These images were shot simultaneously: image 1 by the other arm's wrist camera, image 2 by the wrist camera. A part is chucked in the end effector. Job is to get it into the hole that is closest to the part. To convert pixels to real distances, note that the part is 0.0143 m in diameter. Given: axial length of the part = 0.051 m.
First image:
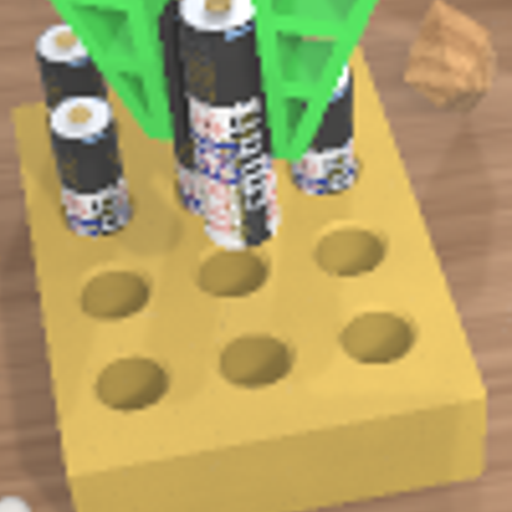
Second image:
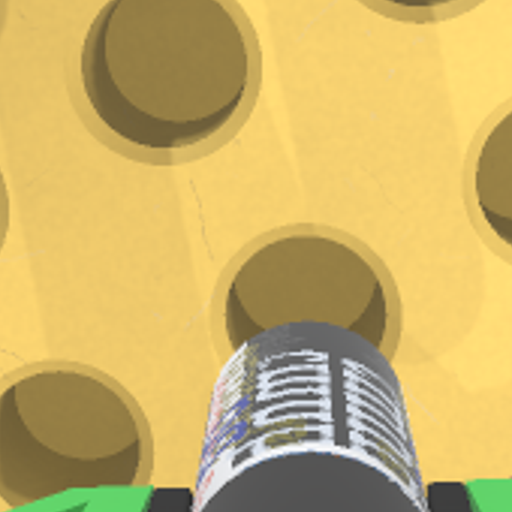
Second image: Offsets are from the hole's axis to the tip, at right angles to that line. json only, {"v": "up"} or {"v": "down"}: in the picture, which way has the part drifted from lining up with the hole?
{"v": "up"}
